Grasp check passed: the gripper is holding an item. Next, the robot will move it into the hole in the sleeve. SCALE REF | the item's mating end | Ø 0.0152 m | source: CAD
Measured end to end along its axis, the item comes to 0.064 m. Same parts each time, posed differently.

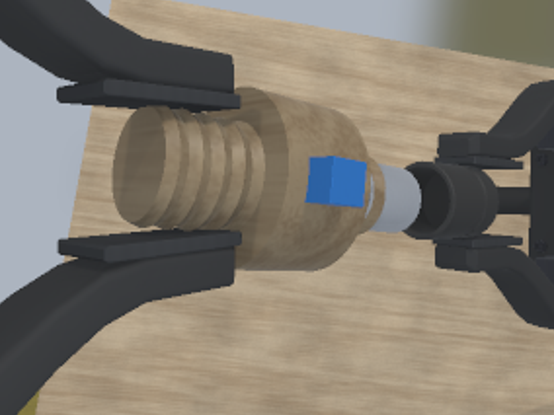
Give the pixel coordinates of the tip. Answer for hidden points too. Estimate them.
x=396, y=200
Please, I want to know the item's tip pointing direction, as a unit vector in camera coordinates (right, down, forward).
[0.72, 0.13, 0.68]

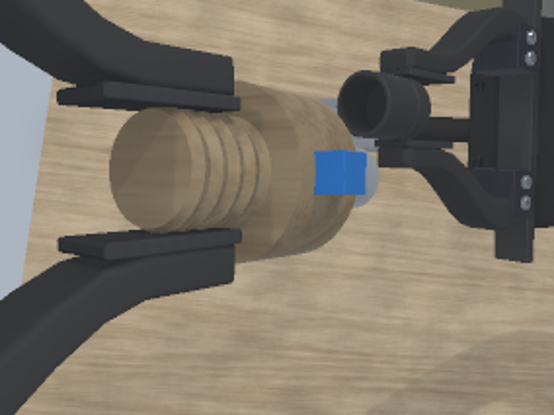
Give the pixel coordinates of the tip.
x=353, y=177
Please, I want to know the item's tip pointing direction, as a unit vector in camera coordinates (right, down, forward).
[0.52, 0.03, 0.85]
